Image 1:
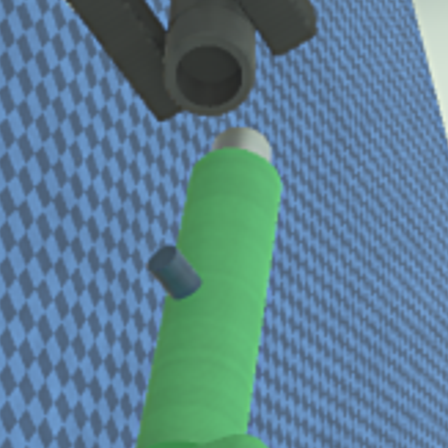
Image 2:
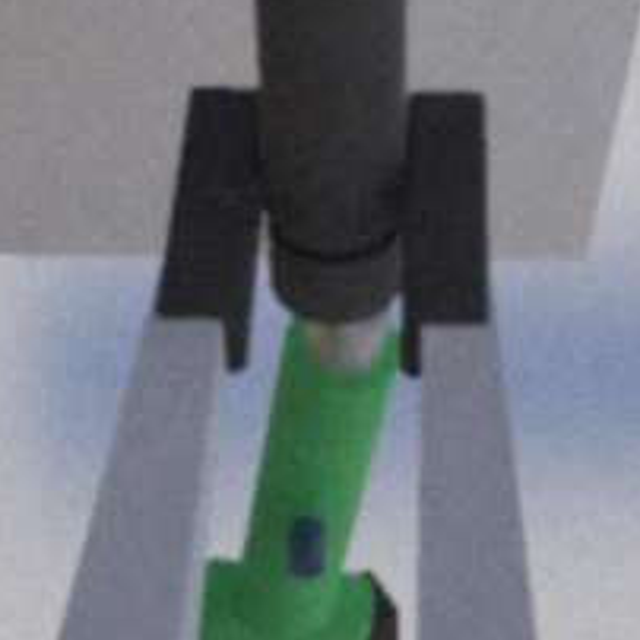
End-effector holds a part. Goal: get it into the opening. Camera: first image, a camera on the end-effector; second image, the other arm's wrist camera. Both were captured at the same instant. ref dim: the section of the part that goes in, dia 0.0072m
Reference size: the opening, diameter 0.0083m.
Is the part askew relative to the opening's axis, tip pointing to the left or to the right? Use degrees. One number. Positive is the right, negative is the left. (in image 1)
+5
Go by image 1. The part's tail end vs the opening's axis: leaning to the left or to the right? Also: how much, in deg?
5° left
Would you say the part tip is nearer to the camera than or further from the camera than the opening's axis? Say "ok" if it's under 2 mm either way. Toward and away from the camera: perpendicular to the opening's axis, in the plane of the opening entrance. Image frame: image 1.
further
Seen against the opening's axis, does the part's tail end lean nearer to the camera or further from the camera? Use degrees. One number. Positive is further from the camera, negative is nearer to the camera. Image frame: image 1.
+9
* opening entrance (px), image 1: (208, 76)
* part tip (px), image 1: (241, 149)
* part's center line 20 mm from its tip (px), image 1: (221, 263)
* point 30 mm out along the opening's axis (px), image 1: (200, 208)
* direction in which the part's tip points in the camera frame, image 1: [0.13, -0.76, 0.63]
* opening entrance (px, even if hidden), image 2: (336, 278)
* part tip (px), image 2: (353, 300)
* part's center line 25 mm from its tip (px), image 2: (316, 457)
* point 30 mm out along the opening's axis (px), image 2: (341, 502)
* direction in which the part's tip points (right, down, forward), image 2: [0.15, -0.72, -0.68]
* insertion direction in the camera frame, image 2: [0.00, -0.79, -0.62]
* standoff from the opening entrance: 9.2 mm
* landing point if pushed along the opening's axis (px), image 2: (352, 226)
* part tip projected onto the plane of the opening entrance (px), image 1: (242, 112)
